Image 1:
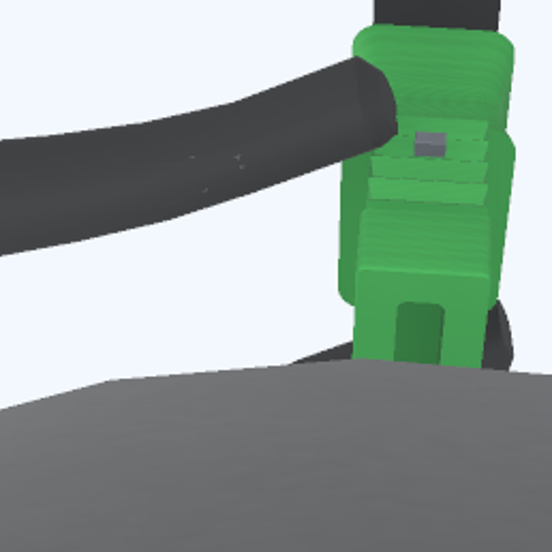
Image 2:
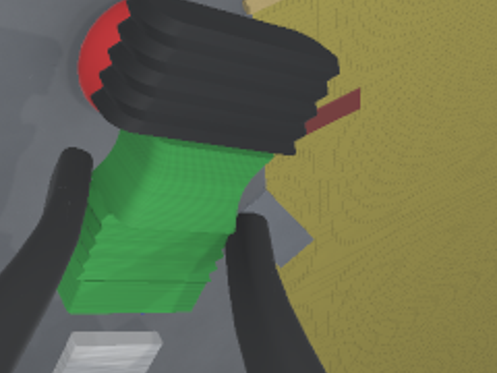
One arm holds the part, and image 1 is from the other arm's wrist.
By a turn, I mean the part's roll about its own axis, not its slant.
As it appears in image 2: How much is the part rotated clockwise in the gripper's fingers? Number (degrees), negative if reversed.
-25

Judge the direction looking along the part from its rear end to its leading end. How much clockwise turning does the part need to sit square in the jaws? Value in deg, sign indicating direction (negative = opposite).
+25
